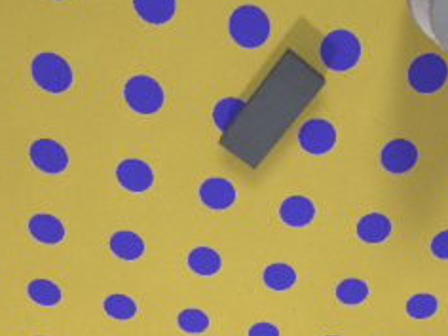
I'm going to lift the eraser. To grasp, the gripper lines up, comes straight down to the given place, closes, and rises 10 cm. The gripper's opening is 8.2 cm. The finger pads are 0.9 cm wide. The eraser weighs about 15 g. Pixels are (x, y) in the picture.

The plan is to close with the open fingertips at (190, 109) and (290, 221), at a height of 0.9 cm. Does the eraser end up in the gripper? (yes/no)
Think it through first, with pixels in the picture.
Way in: clear.
The fingers overlap it by 0.4 cm from their tips.
They only catch its edge, so the first finger pushes it aside.
Answer: no
